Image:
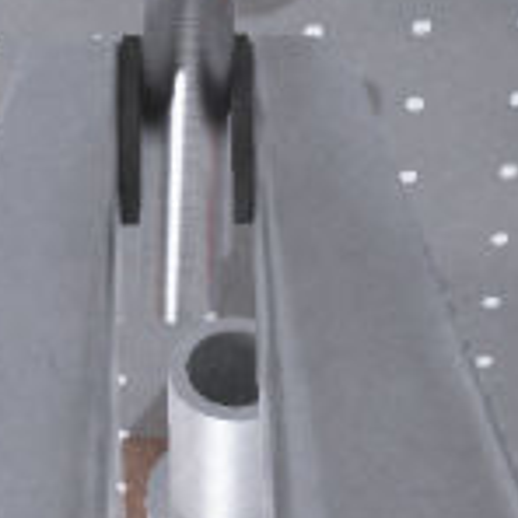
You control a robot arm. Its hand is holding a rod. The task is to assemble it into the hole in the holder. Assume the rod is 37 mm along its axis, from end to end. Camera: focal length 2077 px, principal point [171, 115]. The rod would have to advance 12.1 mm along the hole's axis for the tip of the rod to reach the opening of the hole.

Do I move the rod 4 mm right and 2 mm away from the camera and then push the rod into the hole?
Yes. It's already straight, so go ahead.
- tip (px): [178, 291]
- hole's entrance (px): [234, 368]
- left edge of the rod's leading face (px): [138, 290]
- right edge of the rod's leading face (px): [219, 293]
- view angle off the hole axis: 38 deg
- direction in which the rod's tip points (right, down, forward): [-0.02, 0.72, 0.70]
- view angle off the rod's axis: 41 deg
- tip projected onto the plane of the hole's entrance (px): [179, 392]
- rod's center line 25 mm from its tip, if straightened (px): [178, 45]
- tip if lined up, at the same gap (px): [237, 267]
